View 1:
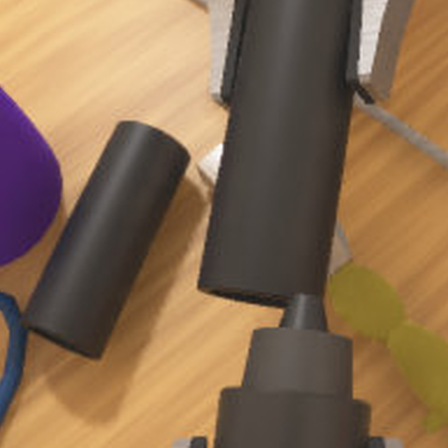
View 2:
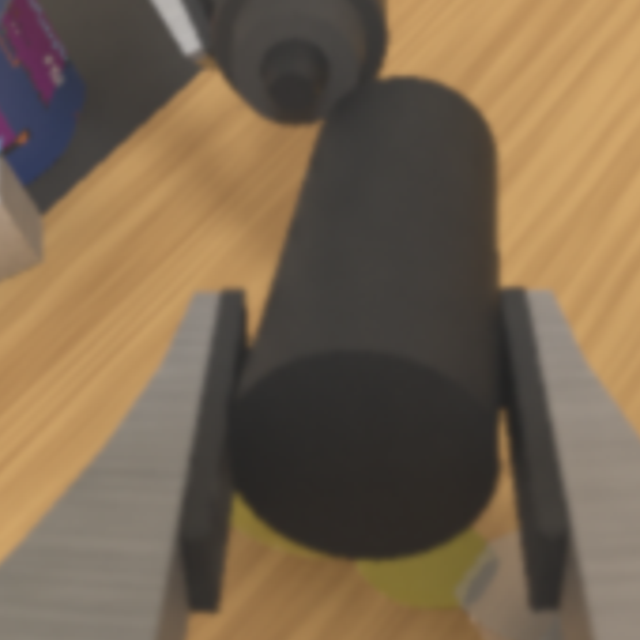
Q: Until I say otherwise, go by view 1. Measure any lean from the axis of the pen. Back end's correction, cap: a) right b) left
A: b
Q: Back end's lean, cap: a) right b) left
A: a
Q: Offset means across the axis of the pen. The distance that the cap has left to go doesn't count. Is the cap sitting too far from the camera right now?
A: Yes
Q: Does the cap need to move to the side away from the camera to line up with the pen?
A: No
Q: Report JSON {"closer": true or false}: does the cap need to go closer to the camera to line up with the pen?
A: {"closer": true}
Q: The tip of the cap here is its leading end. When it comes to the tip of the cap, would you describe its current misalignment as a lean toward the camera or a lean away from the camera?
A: Away
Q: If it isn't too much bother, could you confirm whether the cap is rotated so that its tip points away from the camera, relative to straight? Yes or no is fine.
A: Yes
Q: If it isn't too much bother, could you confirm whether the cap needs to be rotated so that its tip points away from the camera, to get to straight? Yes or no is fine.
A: No
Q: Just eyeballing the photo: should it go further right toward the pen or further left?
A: It should go further right.
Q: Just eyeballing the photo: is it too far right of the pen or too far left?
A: It's too far left.
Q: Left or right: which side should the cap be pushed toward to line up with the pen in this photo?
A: right
